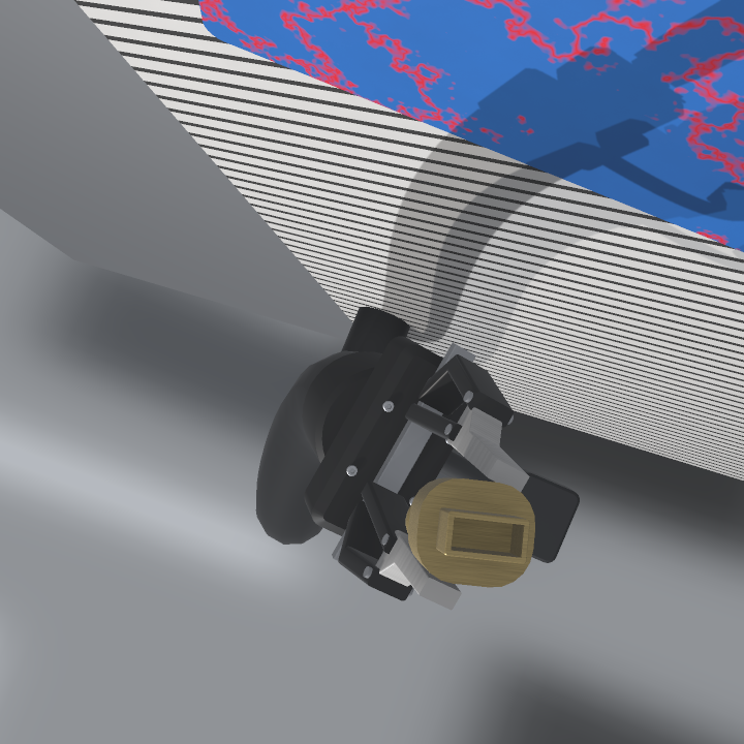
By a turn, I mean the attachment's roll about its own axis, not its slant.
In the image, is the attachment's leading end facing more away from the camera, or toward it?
Toward

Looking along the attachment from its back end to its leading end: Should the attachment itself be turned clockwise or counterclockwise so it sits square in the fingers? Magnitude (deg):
Counterclockwise, 22°

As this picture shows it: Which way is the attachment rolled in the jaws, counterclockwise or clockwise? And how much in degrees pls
Counterclockwise, 22°

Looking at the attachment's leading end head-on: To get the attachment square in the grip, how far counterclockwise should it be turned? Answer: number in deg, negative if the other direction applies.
-22
